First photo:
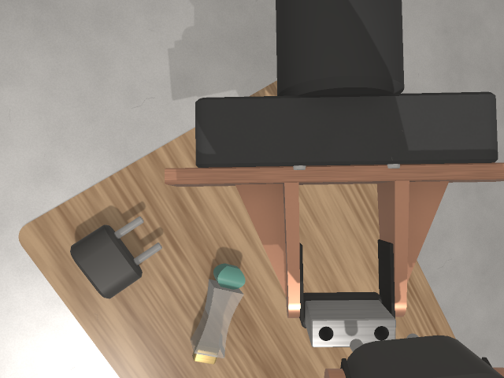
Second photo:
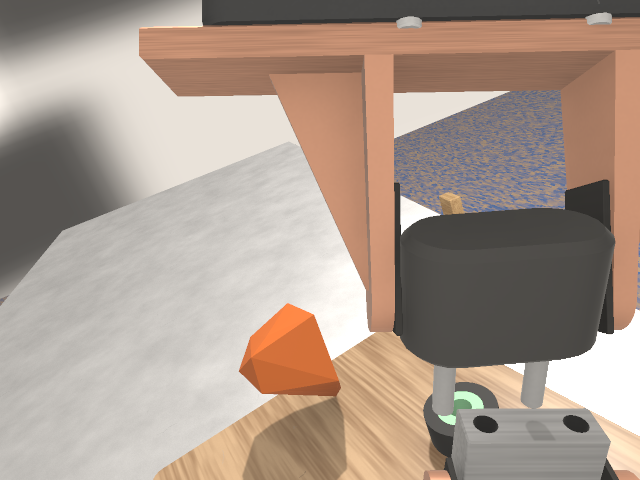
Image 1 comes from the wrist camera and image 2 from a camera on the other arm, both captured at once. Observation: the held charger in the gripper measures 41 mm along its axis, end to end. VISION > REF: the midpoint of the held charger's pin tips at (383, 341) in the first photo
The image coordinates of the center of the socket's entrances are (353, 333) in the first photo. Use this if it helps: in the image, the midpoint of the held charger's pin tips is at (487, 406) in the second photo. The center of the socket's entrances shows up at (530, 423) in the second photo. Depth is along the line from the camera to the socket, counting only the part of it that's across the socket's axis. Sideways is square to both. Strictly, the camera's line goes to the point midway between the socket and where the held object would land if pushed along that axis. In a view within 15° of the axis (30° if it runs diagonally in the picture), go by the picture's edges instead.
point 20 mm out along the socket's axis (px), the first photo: (370, 363)
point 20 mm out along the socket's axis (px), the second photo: (545, 344)
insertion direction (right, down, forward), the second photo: [0.02, 0.92, 0.39]
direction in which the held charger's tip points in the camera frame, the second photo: [0.06, 0.91, 0.40]
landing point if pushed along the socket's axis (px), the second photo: (485, 419)
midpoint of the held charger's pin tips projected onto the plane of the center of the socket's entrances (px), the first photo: (380, 337)

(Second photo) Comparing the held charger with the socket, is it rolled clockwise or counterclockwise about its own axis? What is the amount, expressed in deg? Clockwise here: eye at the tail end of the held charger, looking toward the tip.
4 degrees counterclockwise

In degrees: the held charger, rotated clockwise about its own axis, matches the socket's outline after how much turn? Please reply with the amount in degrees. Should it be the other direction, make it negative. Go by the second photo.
4

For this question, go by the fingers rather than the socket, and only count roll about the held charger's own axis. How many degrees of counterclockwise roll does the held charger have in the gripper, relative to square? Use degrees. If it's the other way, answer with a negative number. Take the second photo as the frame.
4

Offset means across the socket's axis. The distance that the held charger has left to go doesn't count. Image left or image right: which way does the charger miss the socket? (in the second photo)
Image left

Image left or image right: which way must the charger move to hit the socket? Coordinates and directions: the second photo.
Image right

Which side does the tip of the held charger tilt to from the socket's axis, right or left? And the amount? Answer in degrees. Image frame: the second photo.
2 degrees right

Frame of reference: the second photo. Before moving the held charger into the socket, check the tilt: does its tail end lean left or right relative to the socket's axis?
left

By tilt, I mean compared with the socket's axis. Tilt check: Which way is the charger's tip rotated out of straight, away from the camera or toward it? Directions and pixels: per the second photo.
The tip is rotated 2° away from the camera.

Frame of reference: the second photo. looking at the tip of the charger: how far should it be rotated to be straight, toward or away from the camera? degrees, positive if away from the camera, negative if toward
-2°

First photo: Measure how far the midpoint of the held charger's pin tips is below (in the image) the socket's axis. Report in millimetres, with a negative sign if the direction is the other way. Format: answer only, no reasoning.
1.2

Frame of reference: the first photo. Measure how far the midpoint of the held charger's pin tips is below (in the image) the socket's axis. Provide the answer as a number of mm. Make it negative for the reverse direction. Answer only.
1.2

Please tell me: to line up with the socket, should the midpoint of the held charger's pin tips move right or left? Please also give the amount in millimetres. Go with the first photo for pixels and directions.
9.2 mm left

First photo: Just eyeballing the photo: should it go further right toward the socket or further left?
It should go further left.
